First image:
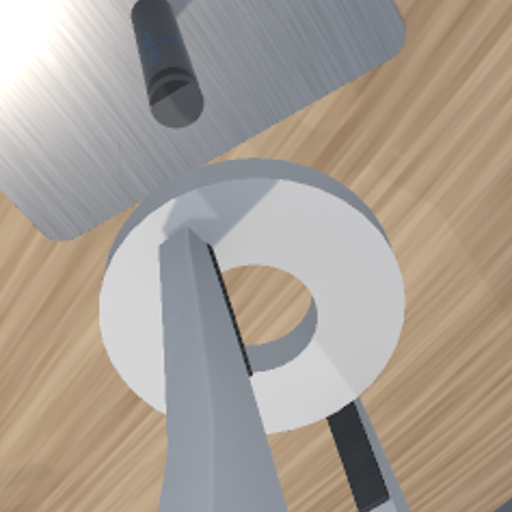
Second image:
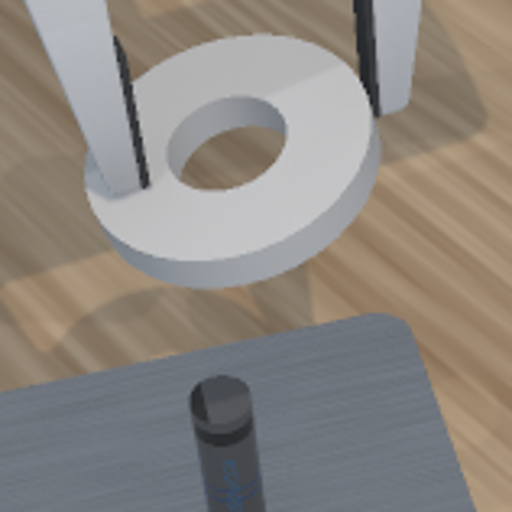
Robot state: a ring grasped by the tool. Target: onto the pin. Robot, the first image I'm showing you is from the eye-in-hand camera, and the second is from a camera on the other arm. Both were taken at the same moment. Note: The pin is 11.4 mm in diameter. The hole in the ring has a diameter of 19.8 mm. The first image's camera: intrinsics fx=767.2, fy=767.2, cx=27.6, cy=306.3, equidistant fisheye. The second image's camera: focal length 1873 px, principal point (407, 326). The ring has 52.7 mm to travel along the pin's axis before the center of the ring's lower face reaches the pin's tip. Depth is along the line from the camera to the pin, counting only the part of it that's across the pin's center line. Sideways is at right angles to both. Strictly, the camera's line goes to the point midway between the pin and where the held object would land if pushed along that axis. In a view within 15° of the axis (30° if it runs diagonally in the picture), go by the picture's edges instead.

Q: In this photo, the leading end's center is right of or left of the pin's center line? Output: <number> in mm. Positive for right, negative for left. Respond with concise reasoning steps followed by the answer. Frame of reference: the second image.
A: Leading end at (238, 172), pin at (220, 399)
Gap along the axis ≈ 52.7 mm
Pushed straight on, it lands at (264, 383)
Its miss has a component of 46.2 px right
Scale that way ≈ 5.53 px/mm
Offset = 46.2 / 5.53 = 8.4 mm
Answer: 8.4

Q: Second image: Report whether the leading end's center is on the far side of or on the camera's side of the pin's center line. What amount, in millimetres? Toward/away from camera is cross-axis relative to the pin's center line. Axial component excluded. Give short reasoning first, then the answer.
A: The second image: leading end at (238, 172), pin at (220, 399)
The first image: leading end at (250, 295), pin at (177, 104)
Let g be the gap along the axis, d the offset away from the second image's camera, and s the offset to the right in the second image
s ≈ 8.4 mm
In the second image it looks 35.5 mm out along the axis: 0.64 g + 0.77 d - 0.01 s = 35.5
In the first image it looks 4.1 mm across the axis (right is positive): 0.97 d + 0.23 s = 4.1
Solving: g = 52.9 mm, d = 2.2 mm
Answer: 2.2 mm to the far side

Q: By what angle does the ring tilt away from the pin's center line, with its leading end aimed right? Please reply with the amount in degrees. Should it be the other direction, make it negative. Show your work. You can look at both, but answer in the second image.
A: Leading end at (238, 172)
10 mm back along its center line: (221, 130)
If it were straight, that would be at (232, 126)
The difference has a component of 11.9 px left
At about 6.38 px/mm, that's 11.9 / 6.38 = 1.9 mm
Its tail end leans asin(1.9 / 10) = 11° that way, so its leading end points right
Answer: 11

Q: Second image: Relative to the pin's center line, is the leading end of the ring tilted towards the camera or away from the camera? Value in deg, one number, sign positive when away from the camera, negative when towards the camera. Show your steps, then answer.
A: Leading end at (238, 172)
10 mm back along its center line: (221, 130)
If it were straight, that would be at (232, 126)
The difference has a component of 2.5 px towards the camera
At about 4.31 px/mm, that's 2.5 / 4.31 = 0.6 mm
Its tail end leans asin(0.6 / 10) = 3° that way, so its leading end points away from the camera
Answer: 3
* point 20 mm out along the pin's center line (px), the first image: (190, 153)
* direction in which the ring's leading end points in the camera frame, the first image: [0.19, -0.56, 0.81]
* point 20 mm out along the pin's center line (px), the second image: (208, 325)
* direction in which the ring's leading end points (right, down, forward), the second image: [0.20, 0.58, 0.79]
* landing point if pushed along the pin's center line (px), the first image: (204, 130)

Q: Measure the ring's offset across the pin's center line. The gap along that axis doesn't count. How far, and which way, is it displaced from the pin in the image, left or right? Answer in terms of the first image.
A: 3.9 mm right

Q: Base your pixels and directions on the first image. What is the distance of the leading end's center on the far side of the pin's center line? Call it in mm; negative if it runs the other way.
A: 7.7
